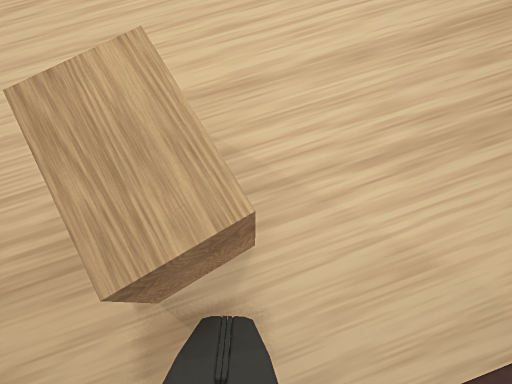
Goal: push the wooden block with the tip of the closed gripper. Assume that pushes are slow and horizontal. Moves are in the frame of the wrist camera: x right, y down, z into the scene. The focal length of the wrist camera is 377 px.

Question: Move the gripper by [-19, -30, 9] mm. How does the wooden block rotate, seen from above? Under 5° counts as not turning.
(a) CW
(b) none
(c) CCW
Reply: b

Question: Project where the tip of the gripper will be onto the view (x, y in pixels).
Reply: [181, 238]

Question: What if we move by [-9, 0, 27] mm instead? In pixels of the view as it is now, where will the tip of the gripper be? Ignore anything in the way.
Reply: [212, 300]

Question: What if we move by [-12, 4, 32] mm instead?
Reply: [207, 304]

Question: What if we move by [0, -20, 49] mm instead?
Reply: [234, 248]
